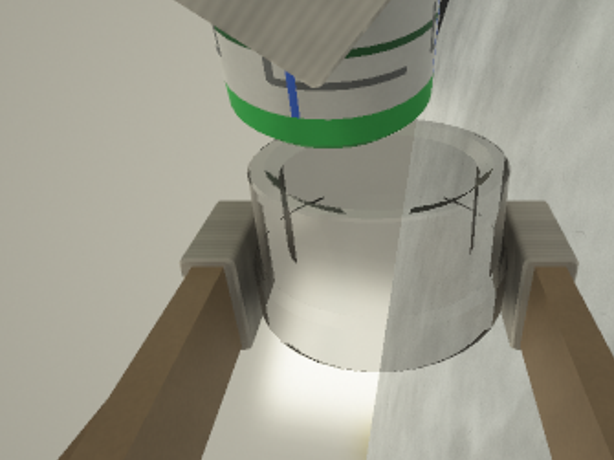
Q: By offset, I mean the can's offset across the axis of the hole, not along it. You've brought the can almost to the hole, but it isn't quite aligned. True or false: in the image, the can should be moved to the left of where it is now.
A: False
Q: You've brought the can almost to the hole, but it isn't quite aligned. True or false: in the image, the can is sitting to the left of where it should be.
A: True
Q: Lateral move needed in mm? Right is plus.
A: 7 mm
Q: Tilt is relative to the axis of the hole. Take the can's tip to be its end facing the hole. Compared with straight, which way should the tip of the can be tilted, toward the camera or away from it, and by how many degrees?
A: Toward the camera, 17°
